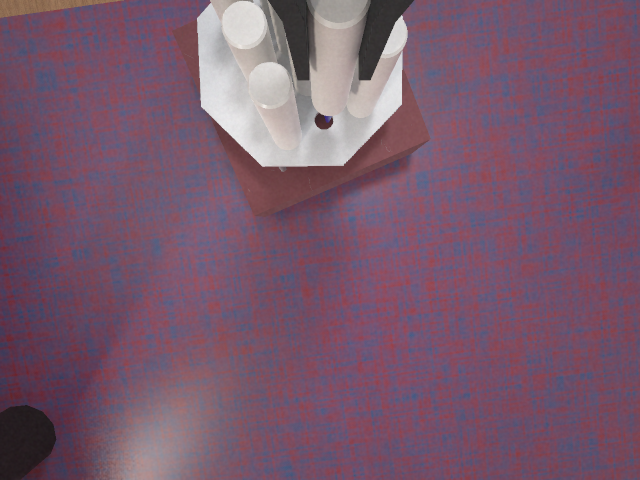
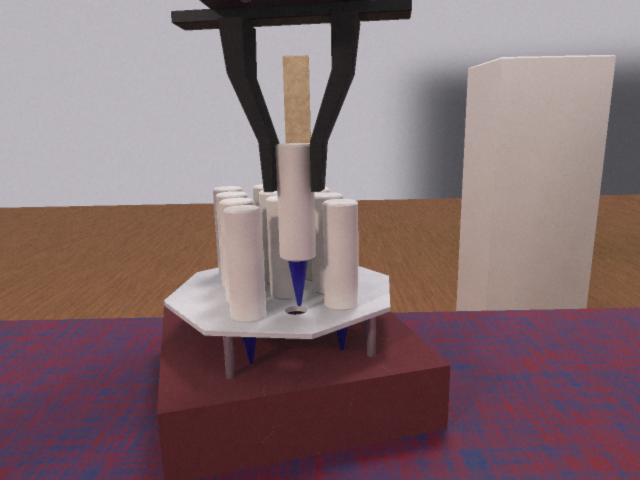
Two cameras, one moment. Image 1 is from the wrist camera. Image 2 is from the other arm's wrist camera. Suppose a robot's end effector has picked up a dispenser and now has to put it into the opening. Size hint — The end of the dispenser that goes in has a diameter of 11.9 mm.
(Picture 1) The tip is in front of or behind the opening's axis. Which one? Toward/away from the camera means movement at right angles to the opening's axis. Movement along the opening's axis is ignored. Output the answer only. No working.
in front
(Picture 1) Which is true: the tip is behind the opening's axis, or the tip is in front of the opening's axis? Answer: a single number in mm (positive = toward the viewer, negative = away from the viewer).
2.0
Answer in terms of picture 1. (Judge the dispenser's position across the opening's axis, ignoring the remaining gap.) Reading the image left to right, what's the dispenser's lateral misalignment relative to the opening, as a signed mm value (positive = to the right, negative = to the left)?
+2.6 mm
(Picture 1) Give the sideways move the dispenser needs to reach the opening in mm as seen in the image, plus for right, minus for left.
-2.6 mm
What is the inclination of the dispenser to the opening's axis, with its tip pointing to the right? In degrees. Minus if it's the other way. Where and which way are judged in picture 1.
0.0
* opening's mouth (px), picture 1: [324, 119]
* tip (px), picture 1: [327, 120]
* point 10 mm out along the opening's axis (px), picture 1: [324, 113]
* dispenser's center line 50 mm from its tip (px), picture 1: [331, 74]
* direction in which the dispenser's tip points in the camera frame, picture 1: [0.00, -0.07, 1.00]
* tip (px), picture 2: [299, 305]
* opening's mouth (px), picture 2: [296, 310]
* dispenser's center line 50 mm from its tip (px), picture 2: [296, 219]
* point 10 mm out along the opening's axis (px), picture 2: [295, 293]
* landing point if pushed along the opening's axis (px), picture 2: [299, 311]
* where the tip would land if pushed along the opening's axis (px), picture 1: [327, 123]
